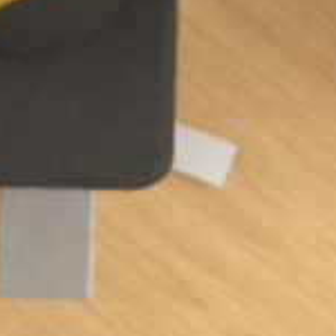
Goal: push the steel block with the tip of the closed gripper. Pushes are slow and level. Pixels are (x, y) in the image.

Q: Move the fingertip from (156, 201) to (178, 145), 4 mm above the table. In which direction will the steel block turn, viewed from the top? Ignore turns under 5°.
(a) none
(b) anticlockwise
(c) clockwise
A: c
